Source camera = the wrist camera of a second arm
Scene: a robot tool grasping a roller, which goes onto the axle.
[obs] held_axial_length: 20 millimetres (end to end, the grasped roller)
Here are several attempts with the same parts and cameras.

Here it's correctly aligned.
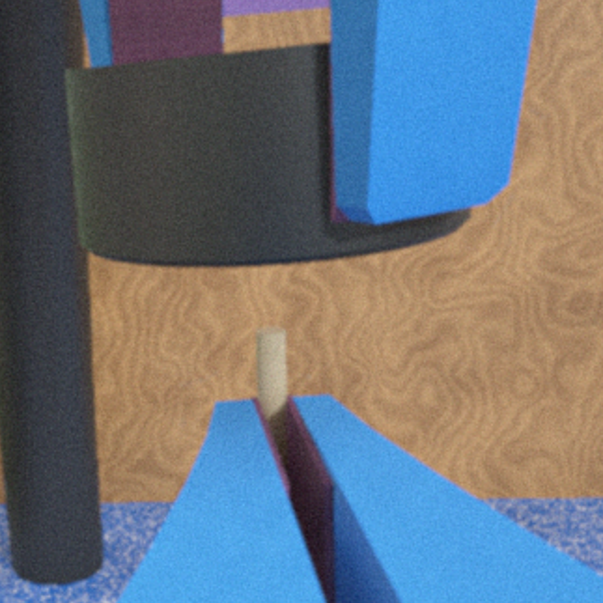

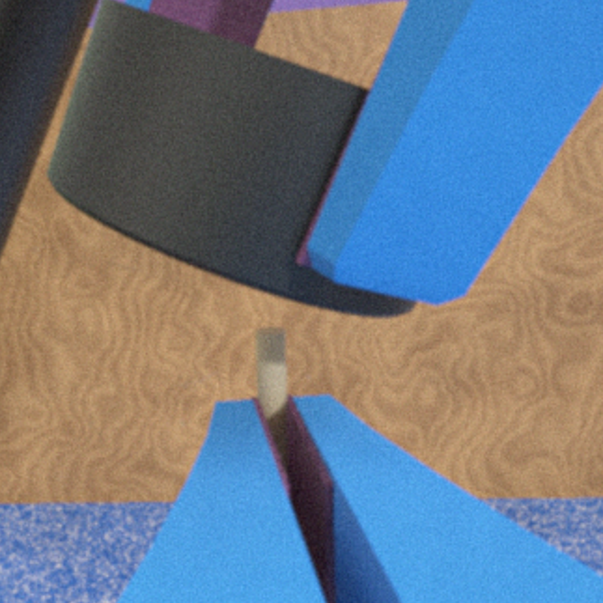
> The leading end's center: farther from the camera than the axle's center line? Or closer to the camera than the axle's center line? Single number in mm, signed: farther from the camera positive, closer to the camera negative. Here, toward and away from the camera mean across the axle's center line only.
-4
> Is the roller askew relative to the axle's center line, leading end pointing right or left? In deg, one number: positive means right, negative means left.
-24.1
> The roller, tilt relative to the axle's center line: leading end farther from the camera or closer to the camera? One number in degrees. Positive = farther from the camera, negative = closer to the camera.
+0.3
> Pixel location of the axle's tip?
(270, 330)
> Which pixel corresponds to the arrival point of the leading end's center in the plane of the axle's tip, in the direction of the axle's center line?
(230, 340)
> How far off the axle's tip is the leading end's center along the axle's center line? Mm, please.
12 mm

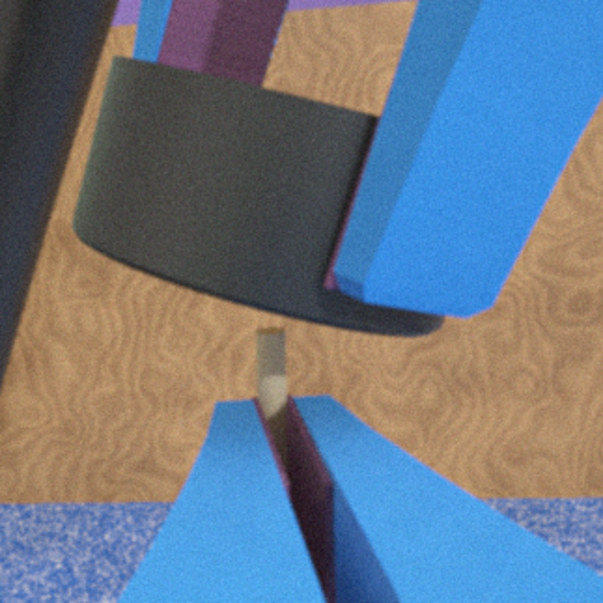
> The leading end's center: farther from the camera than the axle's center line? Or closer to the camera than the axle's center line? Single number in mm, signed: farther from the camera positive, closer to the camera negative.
-1
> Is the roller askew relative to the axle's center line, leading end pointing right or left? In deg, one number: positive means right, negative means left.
-18.8
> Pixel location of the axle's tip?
(270, 330)
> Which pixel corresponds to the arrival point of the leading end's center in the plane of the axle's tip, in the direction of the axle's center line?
(252, 334)
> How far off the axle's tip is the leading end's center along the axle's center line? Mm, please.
7 mm

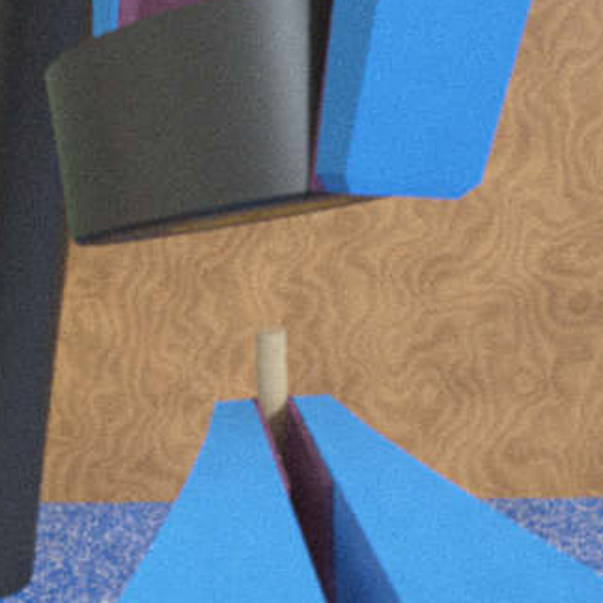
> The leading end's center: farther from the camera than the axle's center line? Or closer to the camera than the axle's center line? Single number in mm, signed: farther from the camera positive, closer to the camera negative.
+2
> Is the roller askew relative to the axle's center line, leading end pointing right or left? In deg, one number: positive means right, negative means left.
+5.9
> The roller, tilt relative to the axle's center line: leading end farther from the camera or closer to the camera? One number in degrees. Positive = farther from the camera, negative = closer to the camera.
-10.9
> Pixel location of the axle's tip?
(270, 330)
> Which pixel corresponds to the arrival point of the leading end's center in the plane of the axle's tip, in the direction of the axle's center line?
(259, 327)
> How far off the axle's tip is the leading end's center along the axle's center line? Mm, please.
14 mm

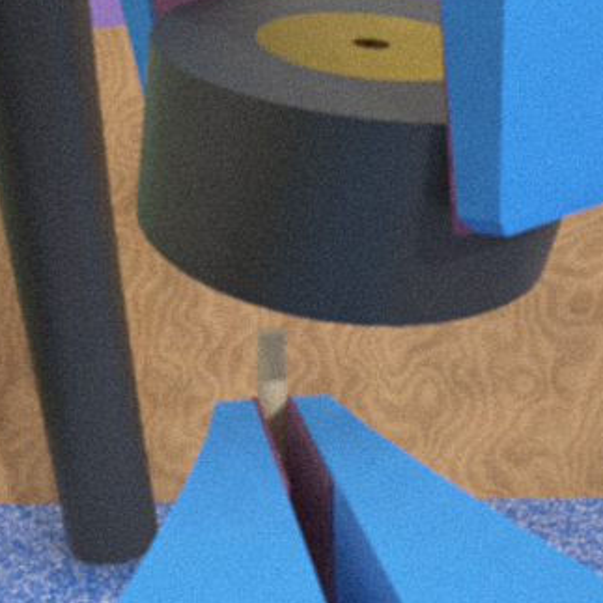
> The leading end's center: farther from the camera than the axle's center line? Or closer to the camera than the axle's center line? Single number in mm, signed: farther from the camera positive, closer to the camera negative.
-4
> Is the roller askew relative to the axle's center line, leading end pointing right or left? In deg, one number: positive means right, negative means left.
-10.5
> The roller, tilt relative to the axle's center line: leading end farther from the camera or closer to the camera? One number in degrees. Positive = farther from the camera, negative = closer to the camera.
+15.9
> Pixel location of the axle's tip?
(270, 330)
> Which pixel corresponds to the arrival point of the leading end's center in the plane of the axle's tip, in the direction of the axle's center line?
(333, 337)
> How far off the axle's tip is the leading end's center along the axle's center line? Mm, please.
13 mm

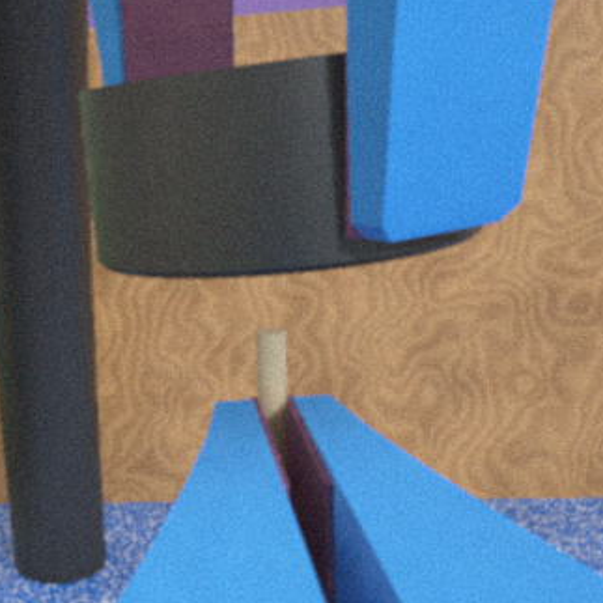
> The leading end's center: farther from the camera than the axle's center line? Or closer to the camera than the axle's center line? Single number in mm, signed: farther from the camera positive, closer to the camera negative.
+1
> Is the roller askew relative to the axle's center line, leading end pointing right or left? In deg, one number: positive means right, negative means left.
+1.7
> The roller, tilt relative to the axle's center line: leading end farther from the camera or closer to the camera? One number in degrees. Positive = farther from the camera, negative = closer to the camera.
-2.2
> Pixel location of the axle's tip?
(270, 330)
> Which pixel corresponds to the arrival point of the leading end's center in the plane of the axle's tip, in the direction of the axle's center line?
(284, 327)
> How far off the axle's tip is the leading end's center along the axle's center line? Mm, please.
10 mm

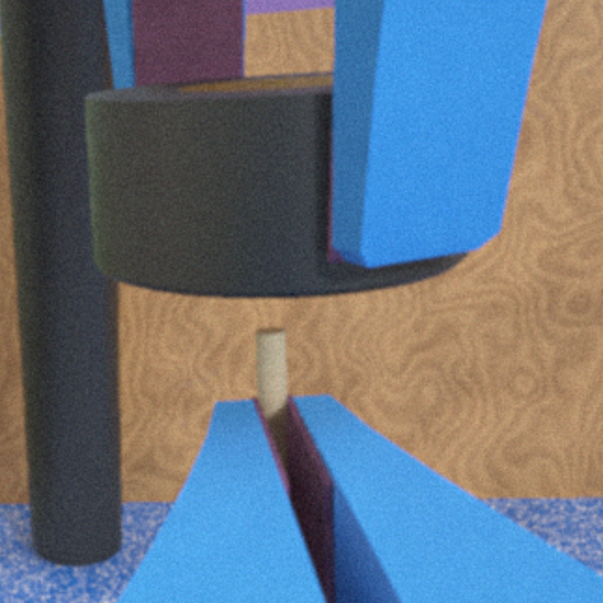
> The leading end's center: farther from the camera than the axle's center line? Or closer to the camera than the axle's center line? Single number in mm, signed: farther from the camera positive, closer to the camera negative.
+4
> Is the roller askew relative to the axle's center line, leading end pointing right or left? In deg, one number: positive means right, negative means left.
-2.0
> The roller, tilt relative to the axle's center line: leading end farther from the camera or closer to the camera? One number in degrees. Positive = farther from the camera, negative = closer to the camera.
+1.3
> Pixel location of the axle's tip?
(270, 330)
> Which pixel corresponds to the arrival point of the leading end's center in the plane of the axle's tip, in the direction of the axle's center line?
(275, 321)
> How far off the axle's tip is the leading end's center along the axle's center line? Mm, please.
9 mm
